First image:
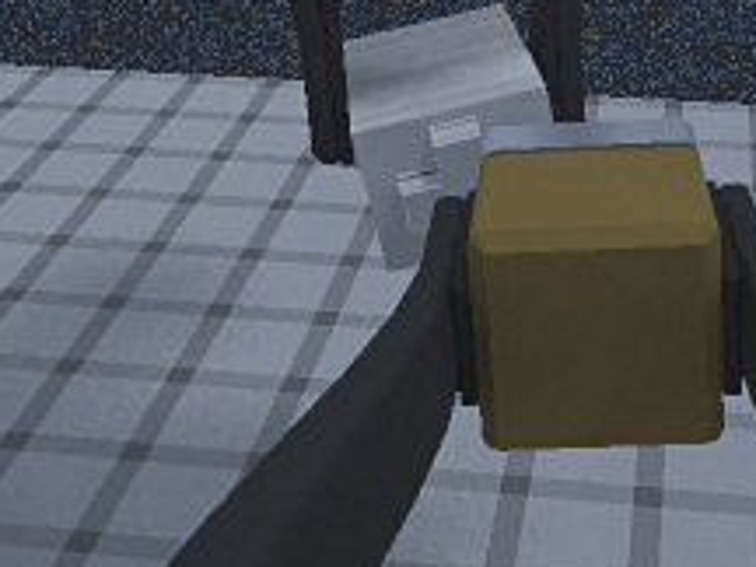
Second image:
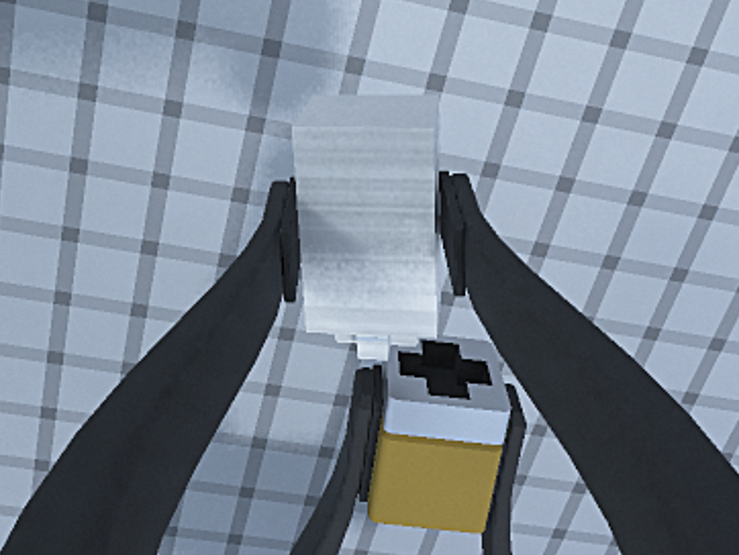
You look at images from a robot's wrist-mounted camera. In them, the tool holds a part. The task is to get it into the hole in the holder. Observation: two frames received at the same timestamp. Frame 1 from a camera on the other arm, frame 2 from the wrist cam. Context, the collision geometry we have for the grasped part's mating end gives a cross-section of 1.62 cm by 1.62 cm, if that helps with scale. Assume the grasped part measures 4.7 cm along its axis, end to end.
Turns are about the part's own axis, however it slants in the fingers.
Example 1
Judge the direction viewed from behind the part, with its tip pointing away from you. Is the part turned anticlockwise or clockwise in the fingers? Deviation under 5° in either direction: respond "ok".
clockwise
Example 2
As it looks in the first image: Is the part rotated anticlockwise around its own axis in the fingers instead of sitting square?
yes
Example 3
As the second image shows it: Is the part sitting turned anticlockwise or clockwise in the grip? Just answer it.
clockwise
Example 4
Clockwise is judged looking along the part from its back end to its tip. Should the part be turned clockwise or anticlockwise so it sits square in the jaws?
anticlockwise
